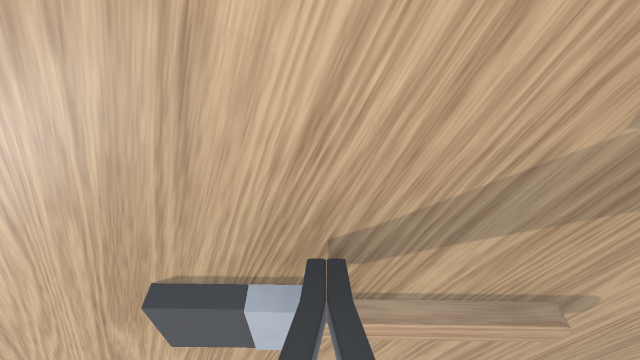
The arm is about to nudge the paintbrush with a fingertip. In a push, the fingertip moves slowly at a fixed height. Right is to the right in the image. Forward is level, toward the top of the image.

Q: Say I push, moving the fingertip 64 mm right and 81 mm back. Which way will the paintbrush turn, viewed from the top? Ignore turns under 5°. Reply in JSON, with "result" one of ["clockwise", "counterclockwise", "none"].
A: {"result": "clockwise"}
